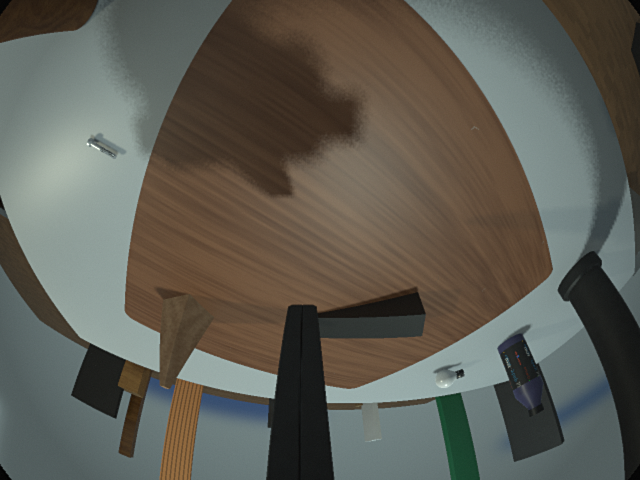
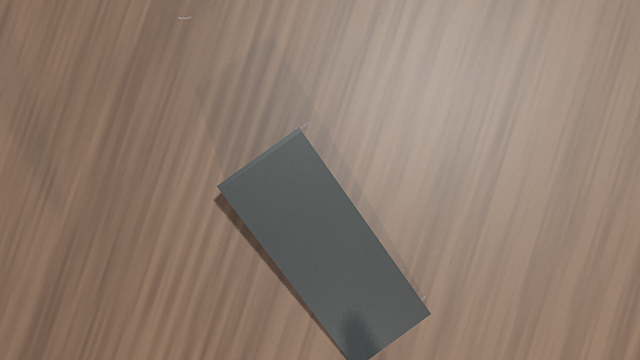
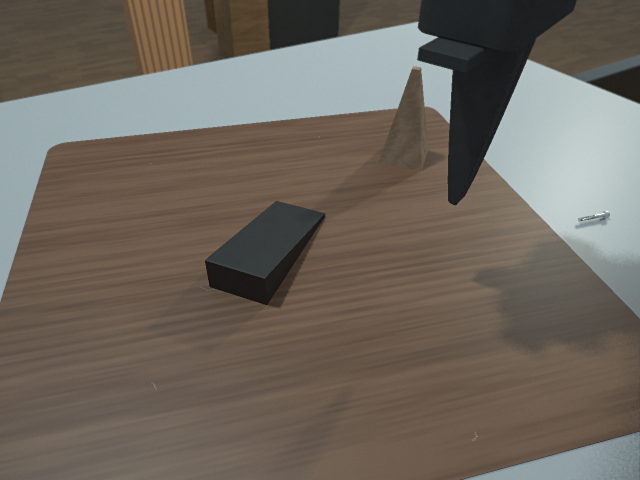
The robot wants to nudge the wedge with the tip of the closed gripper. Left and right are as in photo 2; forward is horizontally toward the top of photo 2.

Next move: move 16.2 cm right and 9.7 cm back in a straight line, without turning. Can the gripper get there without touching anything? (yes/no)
no
